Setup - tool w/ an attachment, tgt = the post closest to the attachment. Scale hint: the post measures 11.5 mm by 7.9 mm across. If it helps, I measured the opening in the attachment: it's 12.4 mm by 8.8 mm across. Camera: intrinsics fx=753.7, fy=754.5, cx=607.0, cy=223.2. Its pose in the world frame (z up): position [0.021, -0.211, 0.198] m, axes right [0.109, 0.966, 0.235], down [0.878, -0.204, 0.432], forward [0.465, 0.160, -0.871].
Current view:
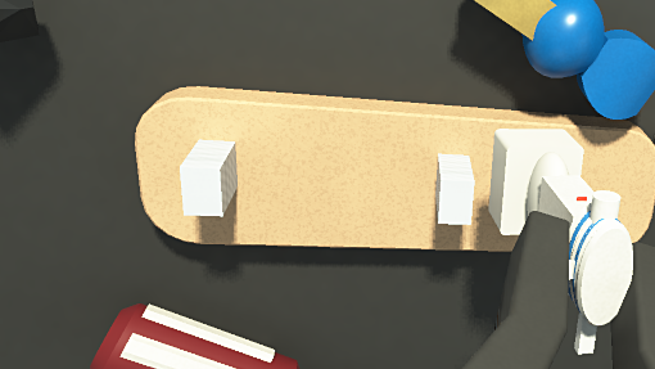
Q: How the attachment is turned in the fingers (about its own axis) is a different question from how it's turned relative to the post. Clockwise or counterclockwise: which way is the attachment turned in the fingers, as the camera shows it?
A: counterclockwise

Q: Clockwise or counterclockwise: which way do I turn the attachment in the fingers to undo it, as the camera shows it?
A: clockwise

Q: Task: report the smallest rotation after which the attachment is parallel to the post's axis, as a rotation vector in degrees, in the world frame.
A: [8, -2, 0]

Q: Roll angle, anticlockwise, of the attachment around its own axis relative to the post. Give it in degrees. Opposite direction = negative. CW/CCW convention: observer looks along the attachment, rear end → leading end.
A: 0.9

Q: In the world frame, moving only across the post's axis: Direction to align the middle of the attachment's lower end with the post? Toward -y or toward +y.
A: -y

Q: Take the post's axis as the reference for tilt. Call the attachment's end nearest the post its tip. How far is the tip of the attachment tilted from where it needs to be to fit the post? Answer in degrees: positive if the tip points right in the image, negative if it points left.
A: -7.5°

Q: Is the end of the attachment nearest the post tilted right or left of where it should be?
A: left

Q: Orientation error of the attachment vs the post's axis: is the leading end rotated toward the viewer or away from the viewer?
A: Toward

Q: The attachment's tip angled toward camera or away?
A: toward

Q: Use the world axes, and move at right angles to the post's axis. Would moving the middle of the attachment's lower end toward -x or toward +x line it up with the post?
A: +x

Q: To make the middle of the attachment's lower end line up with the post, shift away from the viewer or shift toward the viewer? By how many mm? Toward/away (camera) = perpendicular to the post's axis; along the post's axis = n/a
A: Away, 7.1 mm

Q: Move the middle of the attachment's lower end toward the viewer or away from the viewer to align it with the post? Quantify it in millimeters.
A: Away, 7.1 mm

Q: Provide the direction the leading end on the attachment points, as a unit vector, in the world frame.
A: [-0.03, -0.13, -0.99]
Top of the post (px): (456, 202)
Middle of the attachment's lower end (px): (527, 171)
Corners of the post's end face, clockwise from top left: (440, 180), (474, 181), (470, 224), (438, 223)
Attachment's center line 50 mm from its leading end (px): (605, 276)
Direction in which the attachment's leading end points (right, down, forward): [-0.36, -0.42, 0.83]
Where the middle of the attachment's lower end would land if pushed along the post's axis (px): (522, 158)
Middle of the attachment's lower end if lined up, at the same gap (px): (458, 217)
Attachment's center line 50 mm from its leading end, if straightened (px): (568, 279)
